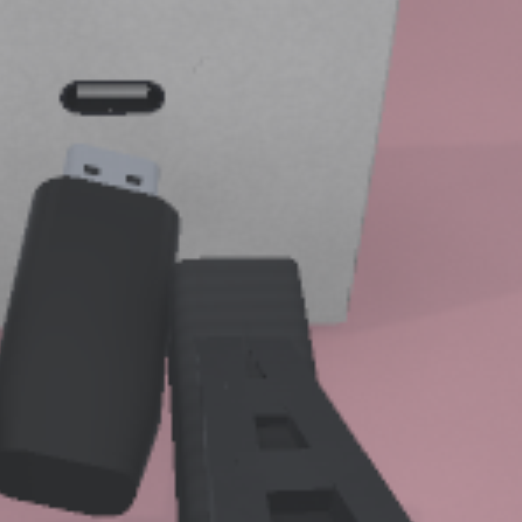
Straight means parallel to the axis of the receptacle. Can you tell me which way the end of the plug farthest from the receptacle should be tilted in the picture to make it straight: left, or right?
Right
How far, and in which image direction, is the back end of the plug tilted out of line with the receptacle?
7.1° to the left
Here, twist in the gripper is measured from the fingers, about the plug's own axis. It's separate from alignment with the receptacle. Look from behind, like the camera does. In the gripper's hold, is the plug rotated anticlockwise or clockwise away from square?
It's rotated clockwise by 11.8 degrees.
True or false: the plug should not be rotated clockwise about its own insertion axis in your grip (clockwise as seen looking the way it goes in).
True
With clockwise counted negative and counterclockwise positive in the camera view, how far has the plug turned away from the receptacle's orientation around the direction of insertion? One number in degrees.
-11.9°
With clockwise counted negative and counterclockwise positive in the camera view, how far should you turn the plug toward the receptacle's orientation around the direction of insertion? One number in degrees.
+11.9°
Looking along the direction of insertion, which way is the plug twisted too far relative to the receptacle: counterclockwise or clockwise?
clockwise
